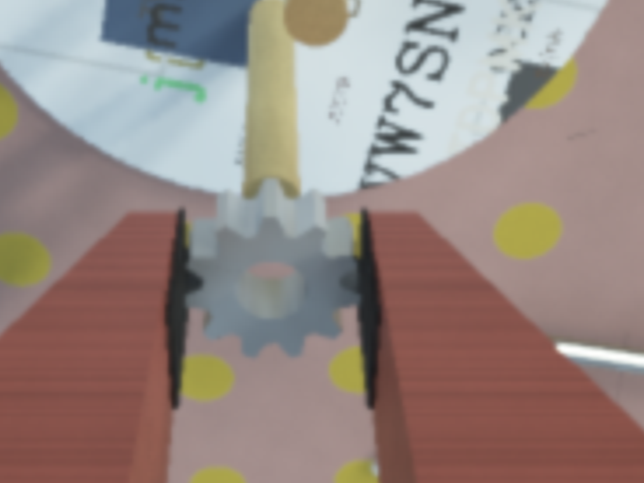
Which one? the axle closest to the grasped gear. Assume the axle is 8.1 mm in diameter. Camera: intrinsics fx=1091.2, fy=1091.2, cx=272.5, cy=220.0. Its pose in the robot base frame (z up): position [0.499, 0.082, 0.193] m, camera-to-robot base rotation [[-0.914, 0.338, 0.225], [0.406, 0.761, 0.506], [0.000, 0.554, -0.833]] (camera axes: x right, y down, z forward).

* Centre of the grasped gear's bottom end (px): (271, 251)
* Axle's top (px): (271, 201)
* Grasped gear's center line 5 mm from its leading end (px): (271, 274)
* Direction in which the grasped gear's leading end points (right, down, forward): [0.00, -0.55, 0.83]
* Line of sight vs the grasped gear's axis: 35°
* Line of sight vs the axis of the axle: 33°
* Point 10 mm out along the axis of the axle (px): (271, 243)
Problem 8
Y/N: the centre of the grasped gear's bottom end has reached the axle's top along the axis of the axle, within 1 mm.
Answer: No
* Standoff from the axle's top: 7.8 mm
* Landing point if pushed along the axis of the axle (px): (271, 218)
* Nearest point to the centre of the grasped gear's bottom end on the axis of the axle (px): (271, 234)
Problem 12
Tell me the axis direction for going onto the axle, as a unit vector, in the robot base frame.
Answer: [0.00, 0.00, -1.00]
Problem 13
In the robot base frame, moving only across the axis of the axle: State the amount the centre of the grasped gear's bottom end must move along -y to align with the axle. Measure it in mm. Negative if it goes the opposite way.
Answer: 2.6
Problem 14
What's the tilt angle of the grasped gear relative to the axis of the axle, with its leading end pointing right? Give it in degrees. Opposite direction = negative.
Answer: 0
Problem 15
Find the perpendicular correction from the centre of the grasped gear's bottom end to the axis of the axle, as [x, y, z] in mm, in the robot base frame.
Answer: [-1.1, -2.6, 0.0]
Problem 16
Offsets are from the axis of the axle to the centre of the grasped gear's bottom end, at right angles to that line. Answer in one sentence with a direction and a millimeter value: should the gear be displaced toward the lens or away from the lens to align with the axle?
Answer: It should be displaced 2.8 mm toward the lens.
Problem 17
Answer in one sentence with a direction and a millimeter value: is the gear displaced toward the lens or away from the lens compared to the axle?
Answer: It is displaced 2.8 mm away from the lens.
